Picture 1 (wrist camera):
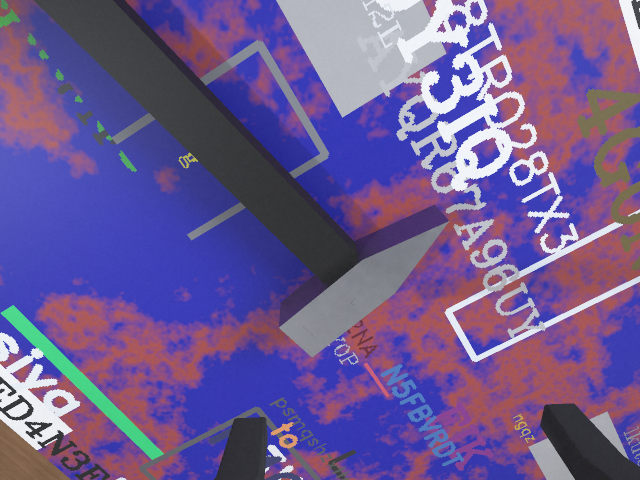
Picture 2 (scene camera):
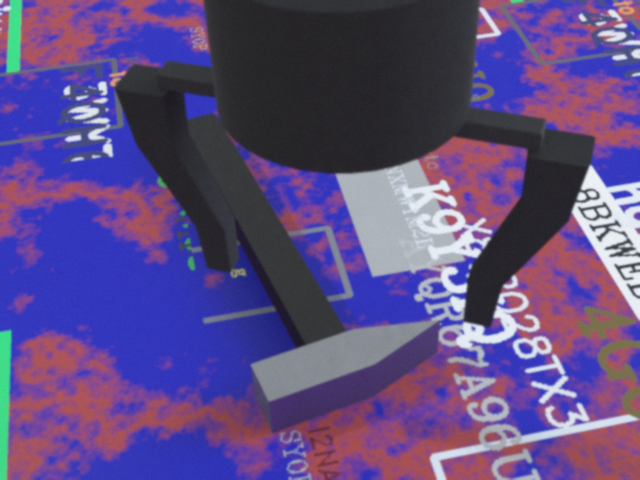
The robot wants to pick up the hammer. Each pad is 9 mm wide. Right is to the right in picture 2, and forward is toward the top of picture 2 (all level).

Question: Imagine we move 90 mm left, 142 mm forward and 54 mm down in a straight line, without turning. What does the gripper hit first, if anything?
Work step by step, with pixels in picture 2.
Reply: Path of the gripper's tip: (346, 288) to (163, 165)
Height above the table: 76 mm to 22 mm
Nothing is in the way.
Answer: Nothing
